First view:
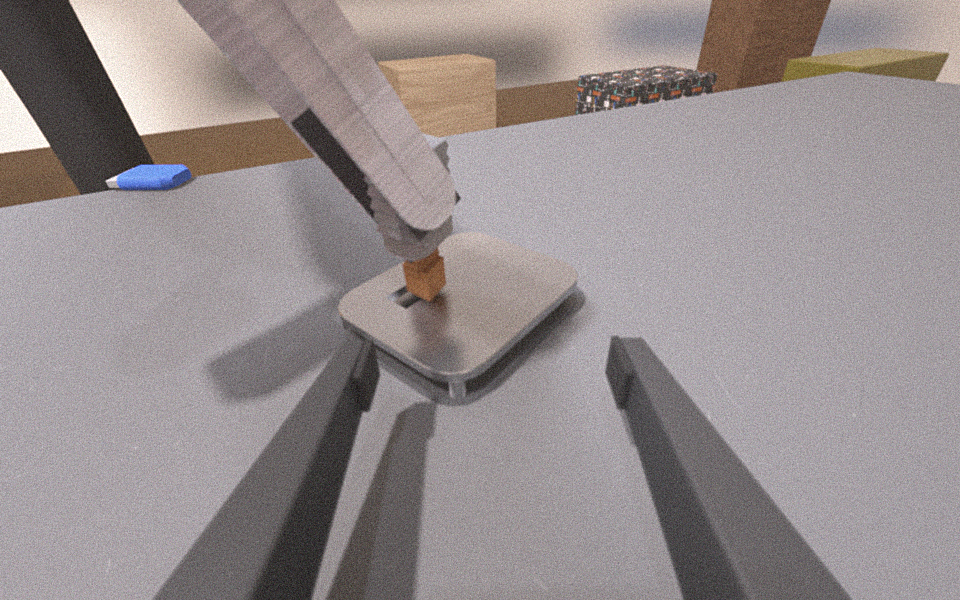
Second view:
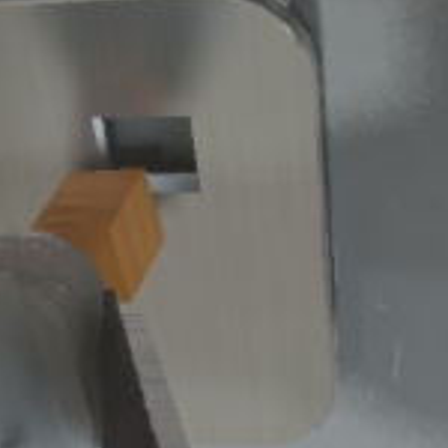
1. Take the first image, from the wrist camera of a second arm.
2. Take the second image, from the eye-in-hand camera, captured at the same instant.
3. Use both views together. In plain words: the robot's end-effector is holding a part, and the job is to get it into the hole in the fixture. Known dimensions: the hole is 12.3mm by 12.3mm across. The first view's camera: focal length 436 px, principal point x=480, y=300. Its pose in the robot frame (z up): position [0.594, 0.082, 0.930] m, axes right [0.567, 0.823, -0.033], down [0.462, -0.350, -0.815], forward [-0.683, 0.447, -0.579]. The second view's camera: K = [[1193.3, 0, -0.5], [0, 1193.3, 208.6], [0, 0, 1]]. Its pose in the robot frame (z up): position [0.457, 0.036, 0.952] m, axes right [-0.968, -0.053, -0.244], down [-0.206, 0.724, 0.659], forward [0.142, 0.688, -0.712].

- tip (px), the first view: x=427, y=288
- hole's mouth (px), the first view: x=407, y=295
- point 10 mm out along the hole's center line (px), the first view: x=403, y=273
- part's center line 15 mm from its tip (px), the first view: x=422, y=259
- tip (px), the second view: x=117, y=203
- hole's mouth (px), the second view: x=147, y=155
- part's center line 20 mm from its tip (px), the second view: x=62, y=294
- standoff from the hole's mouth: 1.8 mm
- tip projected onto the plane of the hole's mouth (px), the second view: x=120, y=195
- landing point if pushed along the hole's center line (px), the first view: x=427, y=292
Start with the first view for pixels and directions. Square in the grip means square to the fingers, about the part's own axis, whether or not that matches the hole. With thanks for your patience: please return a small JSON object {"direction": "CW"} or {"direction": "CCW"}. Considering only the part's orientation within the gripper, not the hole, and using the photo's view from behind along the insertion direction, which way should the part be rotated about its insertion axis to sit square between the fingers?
{"direction": "CW"}
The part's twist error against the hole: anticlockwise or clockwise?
The twist error is anticlockwise.
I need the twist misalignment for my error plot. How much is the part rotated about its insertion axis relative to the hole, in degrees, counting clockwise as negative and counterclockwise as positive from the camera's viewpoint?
8°
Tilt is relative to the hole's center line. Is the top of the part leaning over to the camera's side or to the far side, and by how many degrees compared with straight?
To the camera's side, 11 degrees.
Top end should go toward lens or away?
away
